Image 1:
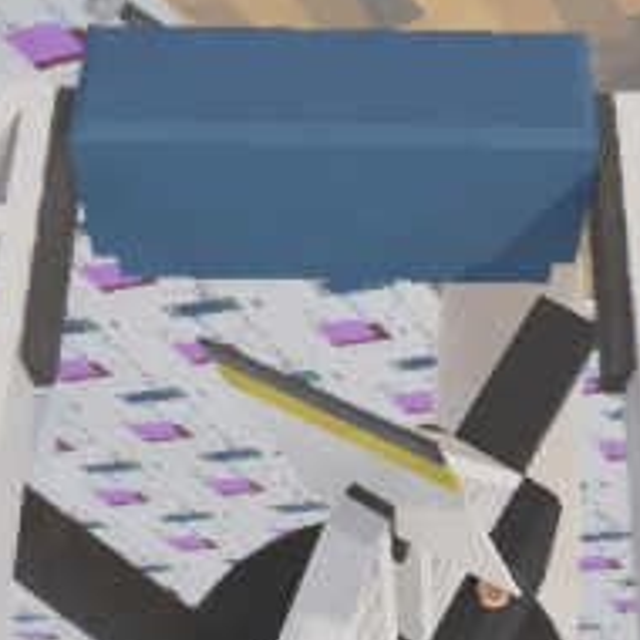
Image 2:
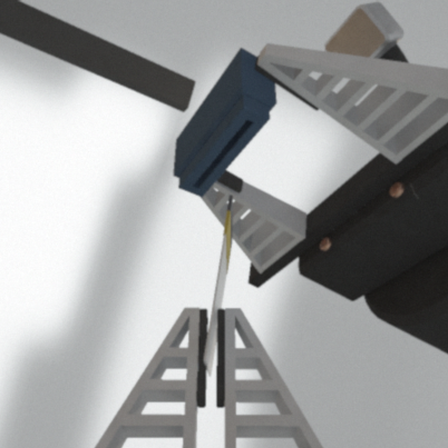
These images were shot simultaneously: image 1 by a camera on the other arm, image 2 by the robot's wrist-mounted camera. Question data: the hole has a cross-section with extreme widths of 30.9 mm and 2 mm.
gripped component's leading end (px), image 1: (310, 388)
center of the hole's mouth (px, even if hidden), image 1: (336, 241)
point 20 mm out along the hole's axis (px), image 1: (337, 349)
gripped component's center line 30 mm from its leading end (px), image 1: (389, 509)
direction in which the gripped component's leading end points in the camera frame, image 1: [-0.27, -0.65, -0.71]
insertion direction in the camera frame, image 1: [0.02, -0.67, -0.74]
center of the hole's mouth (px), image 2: (220, 157)
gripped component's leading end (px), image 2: (231, 221)
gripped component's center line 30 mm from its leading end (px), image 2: (213, 332)
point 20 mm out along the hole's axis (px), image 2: (220, 210)
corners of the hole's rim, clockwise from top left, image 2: (247, 120), (253, 123), (198, 189), (192, 186)
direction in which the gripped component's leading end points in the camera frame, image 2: [0.14, -0.94, 0.32]
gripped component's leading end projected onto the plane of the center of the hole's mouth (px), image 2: (230, 153)
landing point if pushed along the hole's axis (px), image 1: (305, 258)
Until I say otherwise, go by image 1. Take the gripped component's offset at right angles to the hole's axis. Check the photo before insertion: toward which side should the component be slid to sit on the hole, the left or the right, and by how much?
The right, 3 mm
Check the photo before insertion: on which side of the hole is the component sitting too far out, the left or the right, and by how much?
The left, 3 mm
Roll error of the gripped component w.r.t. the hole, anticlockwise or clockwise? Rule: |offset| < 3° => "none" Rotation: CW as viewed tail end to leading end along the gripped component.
anticlockwise
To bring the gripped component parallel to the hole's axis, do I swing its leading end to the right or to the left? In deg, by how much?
right, 17°
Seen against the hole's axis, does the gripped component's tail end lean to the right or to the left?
right
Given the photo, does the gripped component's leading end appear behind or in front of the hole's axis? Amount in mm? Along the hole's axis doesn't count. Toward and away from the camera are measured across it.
in front, 2 mm
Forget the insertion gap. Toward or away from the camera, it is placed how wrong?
Too much toward the camera
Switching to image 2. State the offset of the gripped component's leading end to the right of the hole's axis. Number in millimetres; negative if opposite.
+3
